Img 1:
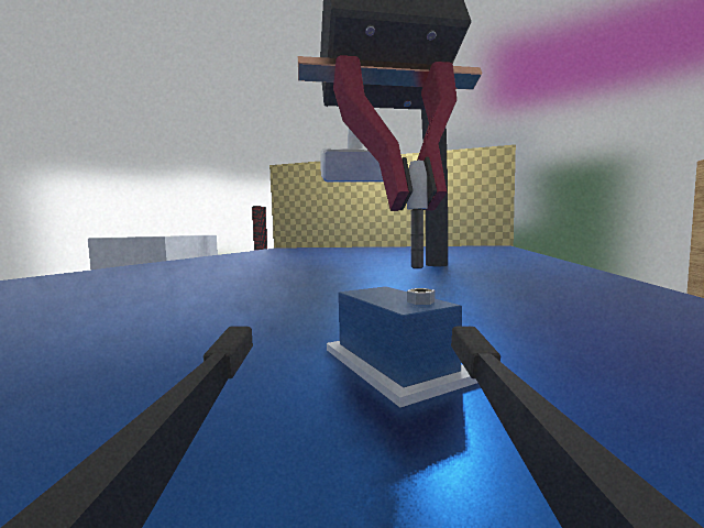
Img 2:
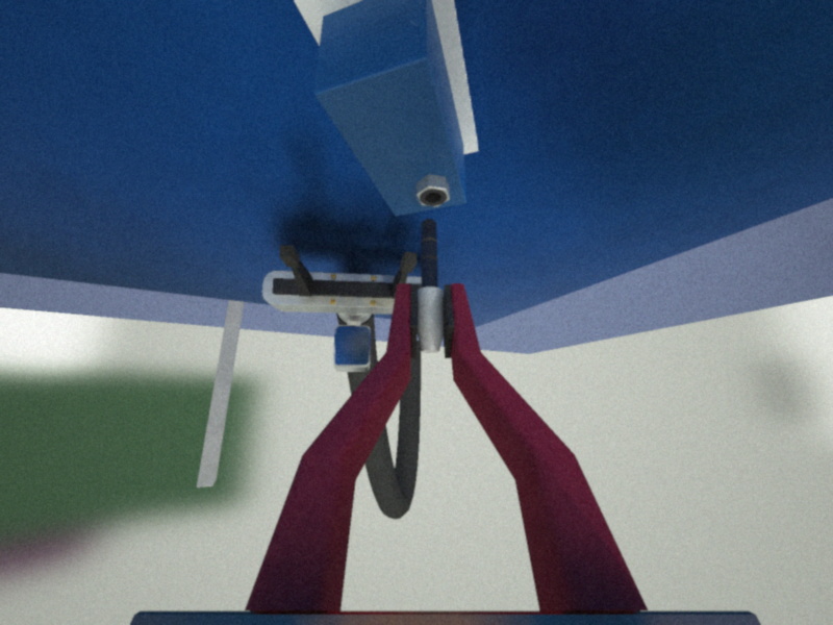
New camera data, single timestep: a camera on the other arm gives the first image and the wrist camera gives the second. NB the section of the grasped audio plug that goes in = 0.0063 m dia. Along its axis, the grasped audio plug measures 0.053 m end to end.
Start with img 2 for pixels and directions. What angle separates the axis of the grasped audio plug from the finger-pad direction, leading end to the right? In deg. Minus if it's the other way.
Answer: 0

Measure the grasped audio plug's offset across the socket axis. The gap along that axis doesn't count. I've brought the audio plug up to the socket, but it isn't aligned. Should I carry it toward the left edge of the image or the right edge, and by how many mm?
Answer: The right edge, 2 mm

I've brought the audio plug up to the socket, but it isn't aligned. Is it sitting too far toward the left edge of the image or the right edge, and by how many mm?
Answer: The left edge, 2 mm

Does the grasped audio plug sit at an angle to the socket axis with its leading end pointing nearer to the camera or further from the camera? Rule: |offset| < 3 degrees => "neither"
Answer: neither
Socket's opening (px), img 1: (420, 290)
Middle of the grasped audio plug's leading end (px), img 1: (417, 268)
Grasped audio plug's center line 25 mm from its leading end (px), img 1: (417, 218)
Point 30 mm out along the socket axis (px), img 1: (420, 231)
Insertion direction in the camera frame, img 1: [0.02, 0.99, 0.10]
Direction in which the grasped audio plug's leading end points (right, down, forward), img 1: [0.02, 0.99, 0.10]
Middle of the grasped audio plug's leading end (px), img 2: (428, 221)
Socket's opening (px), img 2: (433, 197)
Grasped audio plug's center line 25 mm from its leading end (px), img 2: (429, 279)
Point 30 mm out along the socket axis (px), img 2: (434, 264)
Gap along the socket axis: 11 mm
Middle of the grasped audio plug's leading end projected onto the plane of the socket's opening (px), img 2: (428, 197)
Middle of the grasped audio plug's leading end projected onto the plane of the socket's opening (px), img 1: (417, 290)

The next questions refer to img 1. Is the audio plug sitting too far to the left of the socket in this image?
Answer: Yes

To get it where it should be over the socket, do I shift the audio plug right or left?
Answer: right
